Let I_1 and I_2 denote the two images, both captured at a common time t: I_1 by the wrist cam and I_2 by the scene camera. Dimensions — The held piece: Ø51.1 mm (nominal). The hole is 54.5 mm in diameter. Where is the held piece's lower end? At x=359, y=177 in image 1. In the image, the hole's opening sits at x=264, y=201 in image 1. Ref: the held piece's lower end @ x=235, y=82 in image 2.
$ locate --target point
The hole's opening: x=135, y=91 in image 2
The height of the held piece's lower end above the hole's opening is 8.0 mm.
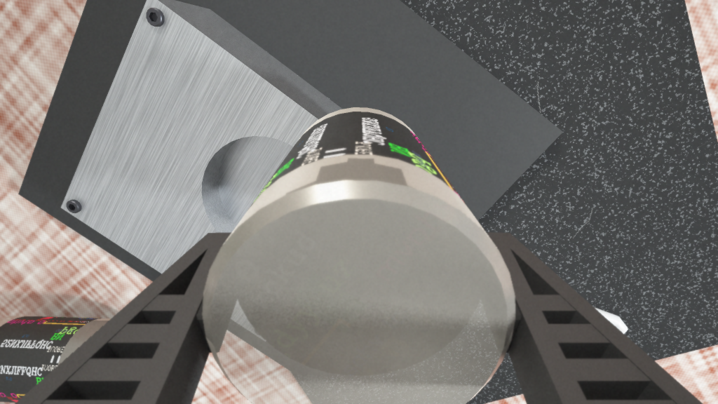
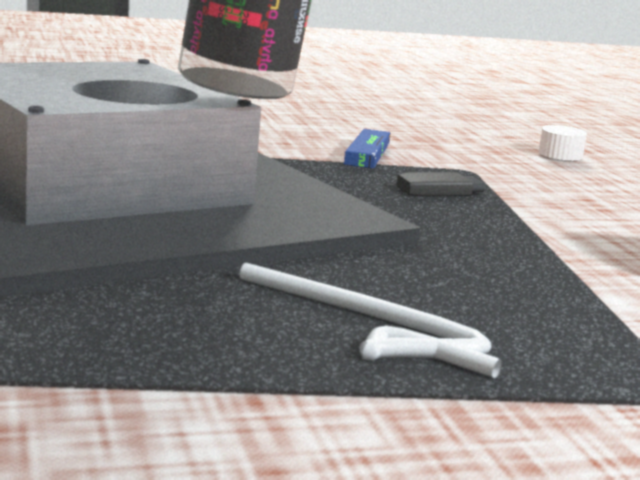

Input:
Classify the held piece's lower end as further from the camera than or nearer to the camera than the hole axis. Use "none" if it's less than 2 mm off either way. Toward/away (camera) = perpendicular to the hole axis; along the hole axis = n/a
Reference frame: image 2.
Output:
nearer
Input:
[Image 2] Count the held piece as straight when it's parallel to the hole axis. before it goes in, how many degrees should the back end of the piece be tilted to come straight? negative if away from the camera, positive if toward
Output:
-4°
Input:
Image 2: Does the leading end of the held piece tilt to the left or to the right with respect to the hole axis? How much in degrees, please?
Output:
6° left
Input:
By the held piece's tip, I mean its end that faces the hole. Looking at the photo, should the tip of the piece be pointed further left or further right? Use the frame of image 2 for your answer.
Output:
It should be pointed further right.
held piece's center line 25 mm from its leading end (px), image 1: x=359, y=201
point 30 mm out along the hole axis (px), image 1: x=232, y=232
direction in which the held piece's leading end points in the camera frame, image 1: [0.00, -0.36, 0.93]
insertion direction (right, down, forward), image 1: [0.13, -0.35, 0.93]
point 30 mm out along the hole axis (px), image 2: x=138, y=22
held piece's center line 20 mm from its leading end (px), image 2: x=243, y=37
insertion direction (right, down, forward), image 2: [-0.09, 0.95, 0.30]
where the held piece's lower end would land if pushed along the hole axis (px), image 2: x=233, y=100
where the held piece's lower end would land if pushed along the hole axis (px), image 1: x=361, y=171
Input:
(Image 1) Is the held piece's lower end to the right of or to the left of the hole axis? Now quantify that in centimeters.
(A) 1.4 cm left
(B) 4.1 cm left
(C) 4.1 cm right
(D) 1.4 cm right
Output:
C
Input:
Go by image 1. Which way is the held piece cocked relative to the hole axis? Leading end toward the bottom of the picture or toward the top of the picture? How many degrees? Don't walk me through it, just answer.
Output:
1° up
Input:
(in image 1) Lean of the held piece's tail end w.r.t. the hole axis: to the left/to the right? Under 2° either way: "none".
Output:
right
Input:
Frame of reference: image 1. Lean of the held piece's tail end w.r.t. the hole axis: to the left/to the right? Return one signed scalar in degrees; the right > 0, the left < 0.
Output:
7
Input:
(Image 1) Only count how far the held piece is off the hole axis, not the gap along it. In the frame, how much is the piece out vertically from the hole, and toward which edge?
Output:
14 mm, toward the top edge
